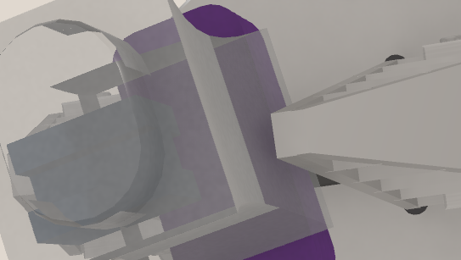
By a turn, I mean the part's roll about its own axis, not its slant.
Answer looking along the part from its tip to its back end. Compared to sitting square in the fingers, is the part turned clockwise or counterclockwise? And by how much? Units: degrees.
Counterclockwise, 12°
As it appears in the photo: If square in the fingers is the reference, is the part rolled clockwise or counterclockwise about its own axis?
Counterclockwise
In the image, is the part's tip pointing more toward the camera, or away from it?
Toward
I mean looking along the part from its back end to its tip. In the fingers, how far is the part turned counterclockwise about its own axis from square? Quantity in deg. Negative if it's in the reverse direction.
-12
